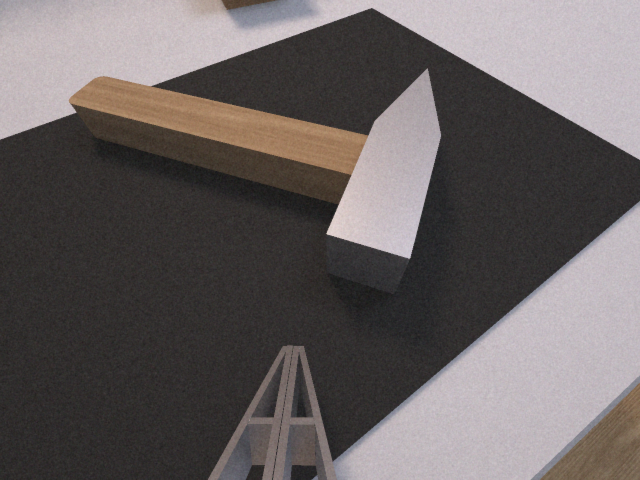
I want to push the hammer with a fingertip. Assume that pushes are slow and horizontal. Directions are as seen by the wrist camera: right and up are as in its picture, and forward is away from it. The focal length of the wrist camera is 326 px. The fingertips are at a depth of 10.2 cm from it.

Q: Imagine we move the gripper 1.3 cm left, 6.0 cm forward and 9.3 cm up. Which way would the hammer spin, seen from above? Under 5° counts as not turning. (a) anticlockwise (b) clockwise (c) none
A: b

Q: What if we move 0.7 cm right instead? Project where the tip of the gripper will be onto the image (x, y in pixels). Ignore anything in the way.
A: (317, 361)

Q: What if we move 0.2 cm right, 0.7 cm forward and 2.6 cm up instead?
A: (301, 274)

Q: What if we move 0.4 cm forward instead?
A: (295, 356)
